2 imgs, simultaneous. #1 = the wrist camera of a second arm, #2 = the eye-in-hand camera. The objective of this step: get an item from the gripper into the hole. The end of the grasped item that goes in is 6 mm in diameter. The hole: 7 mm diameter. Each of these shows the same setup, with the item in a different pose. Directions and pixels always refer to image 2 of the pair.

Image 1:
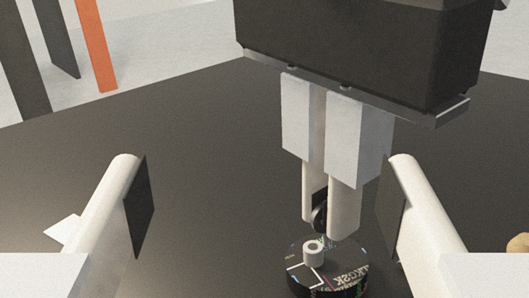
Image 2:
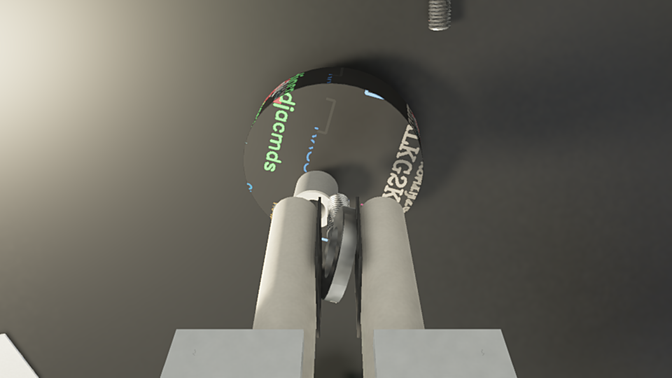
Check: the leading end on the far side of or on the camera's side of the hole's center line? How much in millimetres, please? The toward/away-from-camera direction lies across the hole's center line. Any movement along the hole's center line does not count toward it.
6 mm to the camera's side
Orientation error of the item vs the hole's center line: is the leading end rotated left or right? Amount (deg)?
4 deg left
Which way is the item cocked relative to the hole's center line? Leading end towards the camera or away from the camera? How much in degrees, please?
0 deg
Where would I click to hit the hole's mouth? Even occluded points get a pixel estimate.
[313, 210]
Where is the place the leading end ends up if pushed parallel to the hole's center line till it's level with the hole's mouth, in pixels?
[339, 196]
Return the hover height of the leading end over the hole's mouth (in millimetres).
3

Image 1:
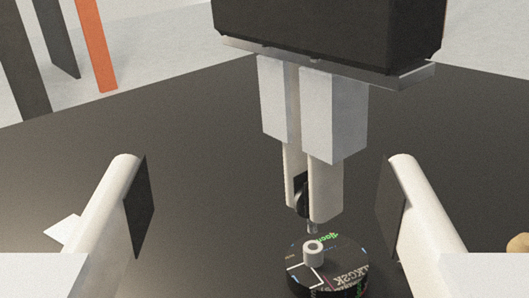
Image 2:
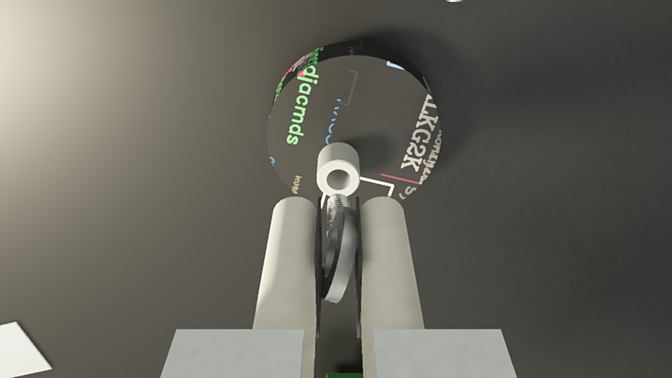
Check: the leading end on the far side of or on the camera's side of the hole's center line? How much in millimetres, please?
0 mm
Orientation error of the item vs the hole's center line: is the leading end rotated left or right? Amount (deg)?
0 deg
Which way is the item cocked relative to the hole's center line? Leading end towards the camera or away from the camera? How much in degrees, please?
0 deg
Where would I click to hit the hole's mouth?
[338, 179]
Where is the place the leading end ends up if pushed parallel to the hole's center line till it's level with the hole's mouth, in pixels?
[338, 179]
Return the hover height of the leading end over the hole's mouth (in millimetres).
12

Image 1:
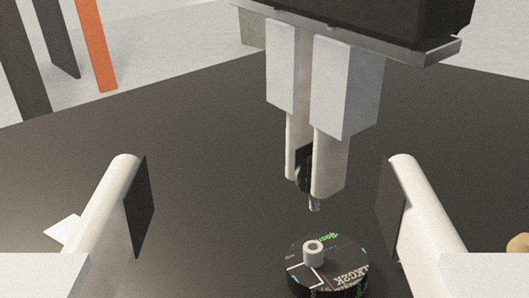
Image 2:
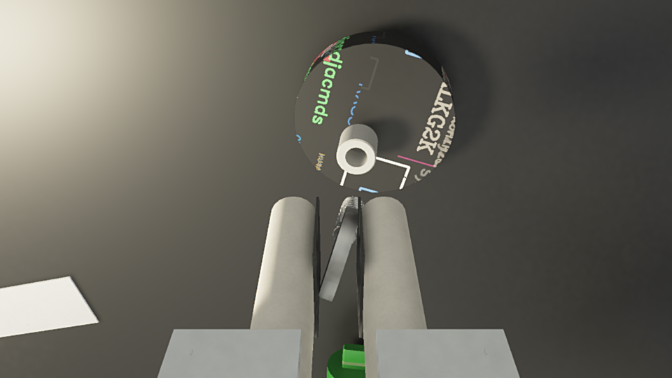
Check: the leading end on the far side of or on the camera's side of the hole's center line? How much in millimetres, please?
1 mm to the camera's side
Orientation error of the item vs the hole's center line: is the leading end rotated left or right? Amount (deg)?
4 deg right
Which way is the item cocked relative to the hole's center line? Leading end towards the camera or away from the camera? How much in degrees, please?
2 deg away
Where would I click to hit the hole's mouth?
[356, 157]
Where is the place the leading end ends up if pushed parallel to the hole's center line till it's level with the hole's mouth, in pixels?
[361, 155]
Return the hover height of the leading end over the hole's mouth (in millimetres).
29

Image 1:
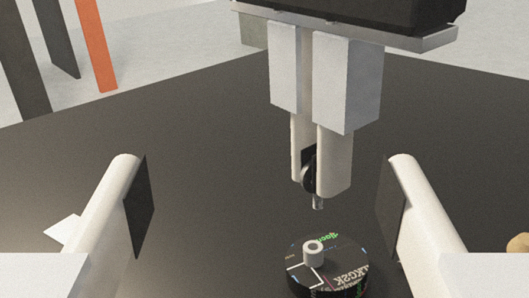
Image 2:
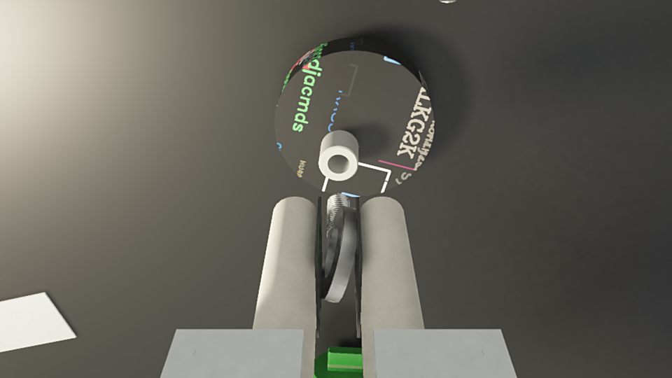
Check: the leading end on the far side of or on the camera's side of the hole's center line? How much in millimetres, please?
4 mm to the camera's side
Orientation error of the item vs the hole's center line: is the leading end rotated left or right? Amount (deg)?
2 deg left
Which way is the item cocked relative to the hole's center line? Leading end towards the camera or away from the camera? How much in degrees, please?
1 deg away
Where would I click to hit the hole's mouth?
[338, 164]
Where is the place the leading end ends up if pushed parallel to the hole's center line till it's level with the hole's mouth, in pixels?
[341, 153]
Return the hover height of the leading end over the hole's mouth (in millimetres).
28

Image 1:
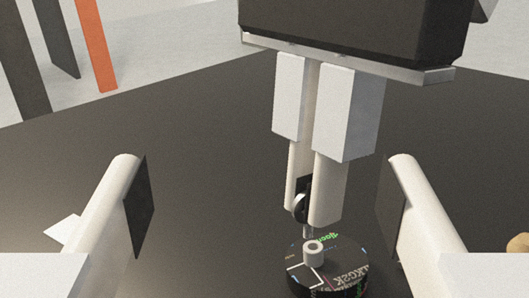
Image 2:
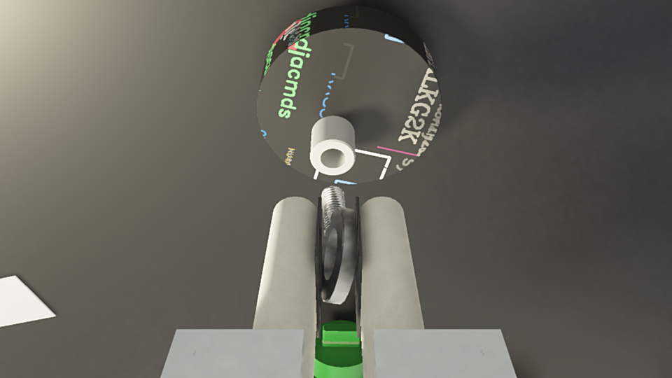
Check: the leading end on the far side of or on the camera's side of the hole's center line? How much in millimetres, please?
4 mm to the far side
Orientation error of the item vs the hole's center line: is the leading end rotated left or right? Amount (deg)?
3 deg left
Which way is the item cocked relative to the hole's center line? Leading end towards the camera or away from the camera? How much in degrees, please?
2 deg away
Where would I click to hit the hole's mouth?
[332, 158]
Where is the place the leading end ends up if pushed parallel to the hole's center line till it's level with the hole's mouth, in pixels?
[333, 169]
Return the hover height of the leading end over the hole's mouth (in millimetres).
10
